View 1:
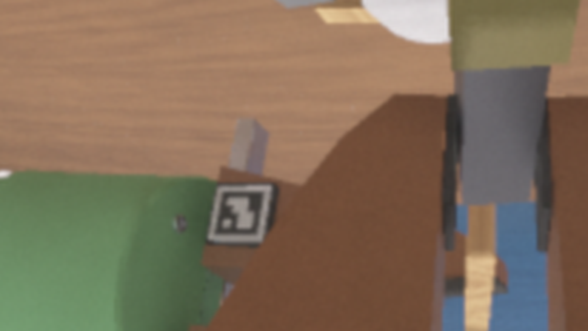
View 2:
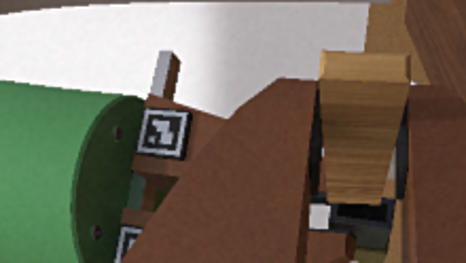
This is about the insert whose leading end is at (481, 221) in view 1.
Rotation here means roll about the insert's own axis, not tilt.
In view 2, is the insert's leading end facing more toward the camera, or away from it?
away
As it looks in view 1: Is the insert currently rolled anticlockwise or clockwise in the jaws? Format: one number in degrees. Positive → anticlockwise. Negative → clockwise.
0
